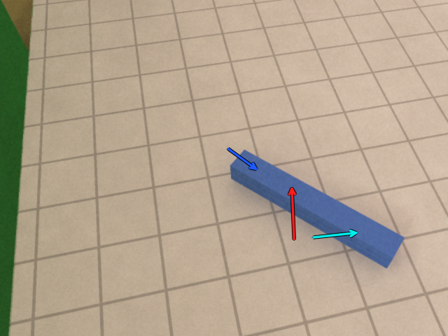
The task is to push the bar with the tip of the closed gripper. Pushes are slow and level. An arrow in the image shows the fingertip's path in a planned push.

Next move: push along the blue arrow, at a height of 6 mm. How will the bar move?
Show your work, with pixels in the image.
The push goes from (228, 148) to (255, 168).
In the image, it goes mostly right.
The center of mass is at (312, 206).
The push's line passes through the center of mass.
Pushing right, through the center of mass, slides it with almost no turn.
Answer: It slides along with almost no turn.
